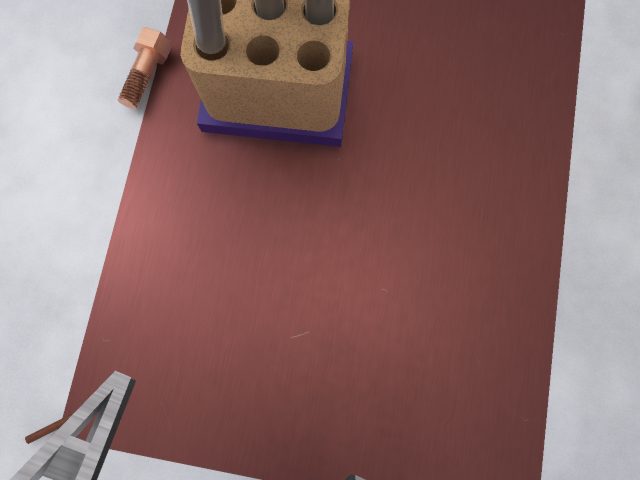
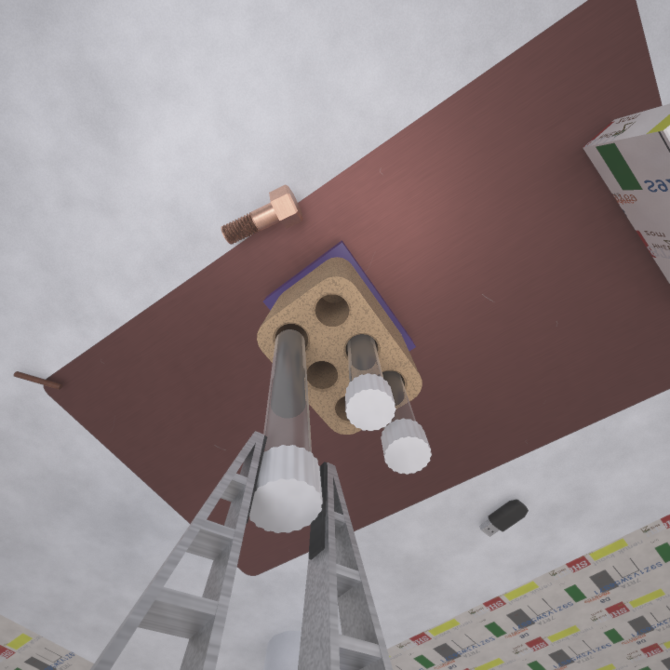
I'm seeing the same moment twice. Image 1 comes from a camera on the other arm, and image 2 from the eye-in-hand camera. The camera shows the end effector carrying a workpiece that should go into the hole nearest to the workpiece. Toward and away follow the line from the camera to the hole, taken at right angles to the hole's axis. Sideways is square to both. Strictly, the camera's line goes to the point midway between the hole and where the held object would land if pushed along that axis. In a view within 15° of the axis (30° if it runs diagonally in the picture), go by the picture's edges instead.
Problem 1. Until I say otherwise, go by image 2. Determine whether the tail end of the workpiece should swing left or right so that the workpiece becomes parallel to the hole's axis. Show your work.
Tip at (290,342)
50 mm back along its center line: (288,403)
If it were straight, that would be at (269,400)
The difference has a component of 18.5 px right
At about 2.96 px/mm, that's 18.5 / 2.96 = 6.2 mm
Its tail end leans asin(6.2 / 50) = 7° that way, so its tip points left
Answer: left
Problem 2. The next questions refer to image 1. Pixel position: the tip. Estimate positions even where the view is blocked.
(210,42)
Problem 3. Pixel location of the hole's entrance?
(211,44)
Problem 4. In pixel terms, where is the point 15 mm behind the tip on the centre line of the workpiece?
(207,21)
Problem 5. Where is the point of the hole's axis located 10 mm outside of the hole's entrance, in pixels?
(207,31)
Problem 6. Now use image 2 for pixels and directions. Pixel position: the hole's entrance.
(291,339)
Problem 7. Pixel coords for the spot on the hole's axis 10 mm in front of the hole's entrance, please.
(288,348)
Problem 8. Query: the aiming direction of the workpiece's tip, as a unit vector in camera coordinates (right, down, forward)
[-0.12, -0.39, 0.91]
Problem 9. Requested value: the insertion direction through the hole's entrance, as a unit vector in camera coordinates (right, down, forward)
[0.00, -0.36, 0.93]
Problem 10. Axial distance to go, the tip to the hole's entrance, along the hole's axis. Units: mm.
2.1 mm
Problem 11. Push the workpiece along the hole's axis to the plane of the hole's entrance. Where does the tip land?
(290,340)
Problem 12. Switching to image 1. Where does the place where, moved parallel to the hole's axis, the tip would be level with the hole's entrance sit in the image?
(211,44)
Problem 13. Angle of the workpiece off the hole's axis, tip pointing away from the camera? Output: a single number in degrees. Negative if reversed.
-2
